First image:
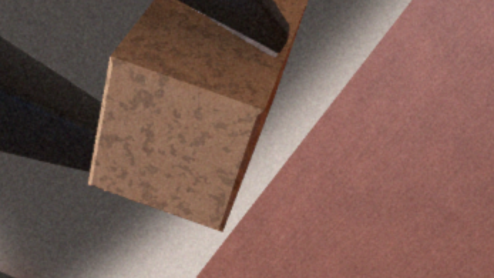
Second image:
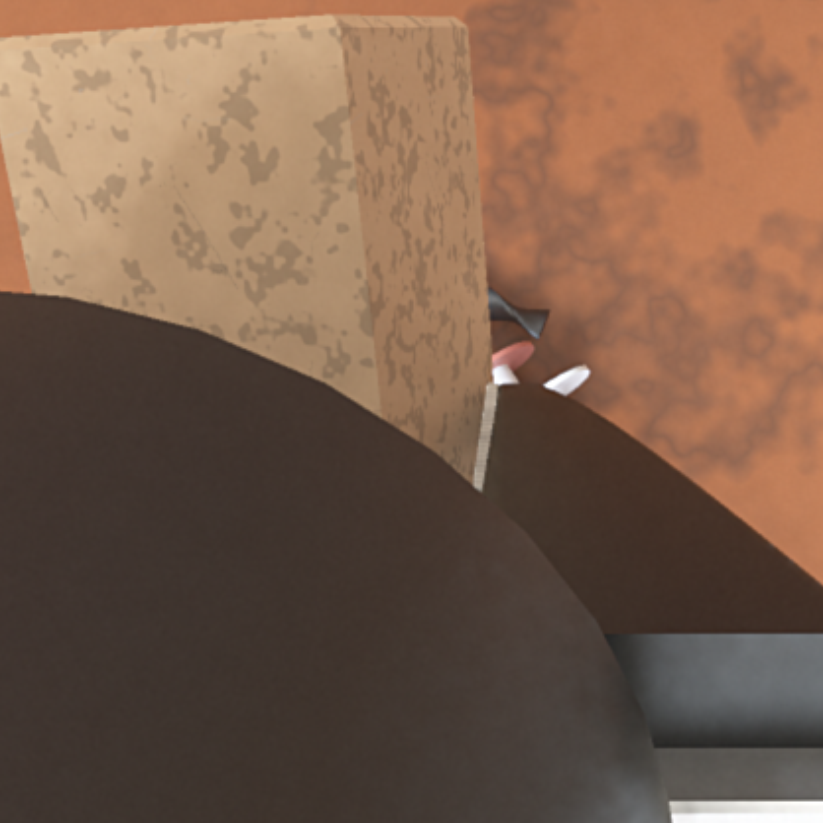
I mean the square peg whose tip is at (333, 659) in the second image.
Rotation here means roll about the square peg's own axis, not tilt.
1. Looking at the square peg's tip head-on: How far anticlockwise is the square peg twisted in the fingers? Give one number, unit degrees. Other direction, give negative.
14
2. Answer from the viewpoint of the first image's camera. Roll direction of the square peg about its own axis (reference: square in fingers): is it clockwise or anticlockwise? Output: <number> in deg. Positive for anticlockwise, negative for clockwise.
14
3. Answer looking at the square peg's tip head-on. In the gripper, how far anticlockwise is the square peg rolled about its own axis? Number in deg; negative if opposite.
14
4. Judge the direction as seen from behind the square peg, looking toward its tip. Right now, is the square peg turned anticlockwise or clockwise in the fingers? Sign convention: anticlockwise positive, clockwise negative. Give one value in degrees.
-14
